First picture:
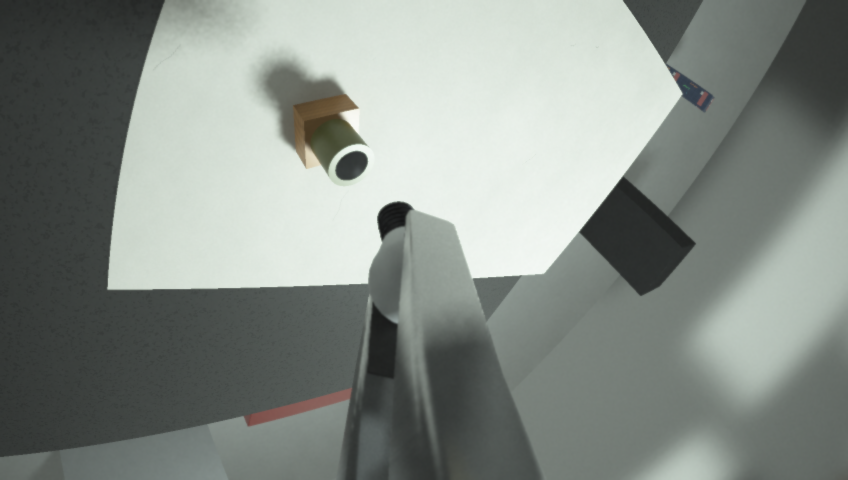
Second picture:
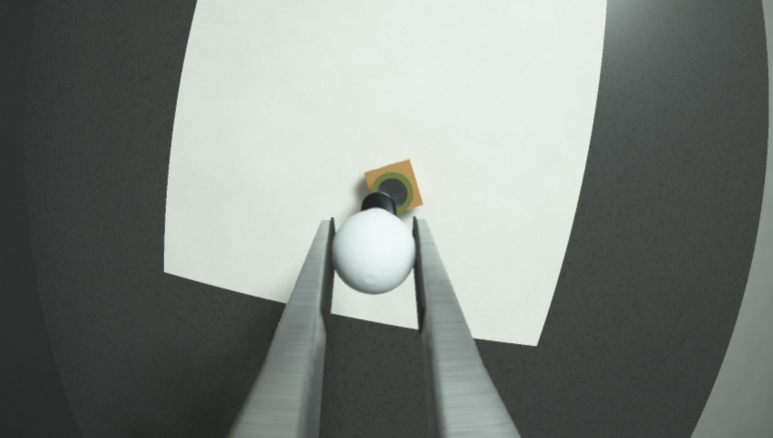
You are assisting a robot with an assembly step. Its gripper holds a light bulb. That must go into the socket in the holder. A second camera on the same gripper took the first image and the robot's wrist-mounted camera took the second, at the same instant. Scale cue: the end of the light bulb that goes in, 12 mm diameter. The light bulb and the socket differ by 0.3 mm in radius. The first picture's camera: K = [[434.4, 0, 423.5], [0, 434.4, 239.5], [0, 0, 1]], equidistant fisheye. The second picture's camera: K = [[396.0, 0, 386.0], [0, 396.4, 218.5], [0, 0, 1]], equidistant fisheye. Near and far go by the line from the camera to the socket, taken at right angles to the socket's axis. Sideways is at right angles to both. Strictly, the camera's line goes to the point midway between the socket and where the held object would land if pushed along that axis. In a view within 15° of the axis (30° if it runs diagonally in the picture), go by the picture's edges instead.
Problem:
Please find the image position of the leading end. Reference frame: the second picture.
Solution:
(379, 206)

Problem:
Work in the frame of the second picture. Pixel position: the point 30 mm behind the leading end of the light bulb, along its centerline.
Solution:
(372, 260)

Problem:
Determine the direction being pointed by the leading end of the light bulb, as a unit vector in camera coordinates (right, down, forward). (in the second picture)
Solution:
[0.05, -0.51, 0.86]

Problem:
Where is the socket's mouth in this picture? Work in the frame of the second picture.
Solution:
(392, 193)

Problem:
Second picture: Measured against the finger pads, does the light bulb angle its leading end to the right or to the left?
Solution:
Right

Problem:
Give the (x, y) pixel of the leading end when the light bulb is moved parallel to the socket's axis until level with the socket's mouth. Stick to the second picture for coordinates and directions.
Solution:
(384, 195)

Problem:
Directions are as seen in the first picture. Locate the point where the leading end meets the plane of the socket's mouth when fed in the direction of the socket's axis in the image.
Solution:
(352, 158)

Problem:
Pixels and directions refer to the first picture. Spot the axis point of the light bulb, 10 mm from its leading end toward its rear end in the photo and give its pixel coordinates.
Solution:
(402, 238)

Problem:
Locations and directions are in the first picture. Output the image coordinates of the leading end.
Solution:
(396, 216)

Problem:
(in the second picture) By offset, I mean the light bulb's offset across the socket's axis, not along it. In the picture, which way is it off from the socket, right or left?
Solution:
left

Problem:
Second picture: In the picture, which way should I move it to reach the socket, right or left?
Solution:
right

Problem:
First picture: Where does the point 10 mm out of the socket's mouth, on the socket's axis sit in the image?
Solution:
(364, 182)

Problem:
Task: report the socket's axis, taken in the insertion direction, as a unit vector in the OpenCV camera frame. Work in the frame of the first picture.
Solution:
[-0.52, -0.67, 0.53]

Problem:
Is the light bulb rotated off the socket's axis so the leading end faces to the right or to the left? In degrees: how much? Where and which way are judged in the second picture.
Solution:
0°

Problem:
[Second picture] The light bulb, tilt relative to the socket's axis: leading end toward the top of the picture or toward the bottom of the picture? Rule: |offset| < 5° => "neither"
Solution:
Up

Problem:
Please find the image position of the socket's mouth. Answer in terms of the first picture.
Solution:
(351, 165)

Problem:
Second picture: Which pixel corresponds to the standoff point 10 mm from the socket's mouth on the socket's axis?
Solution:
(391, 196)
